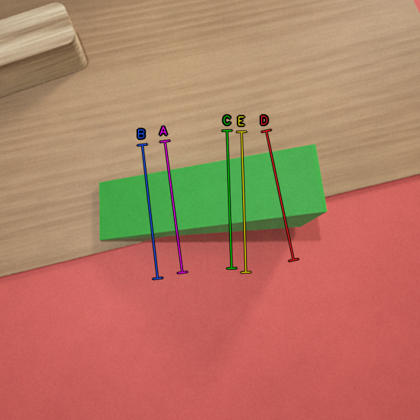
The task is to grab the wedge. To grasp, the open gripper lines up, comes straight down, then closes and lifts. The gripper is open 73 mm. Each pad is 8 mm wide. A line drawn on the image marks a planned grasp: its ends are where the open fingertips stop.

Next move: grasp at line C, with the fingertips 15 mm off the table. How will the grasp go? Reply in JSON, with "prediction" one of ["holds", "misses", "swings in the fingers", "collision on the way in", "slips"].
{"prediction": "holds"}
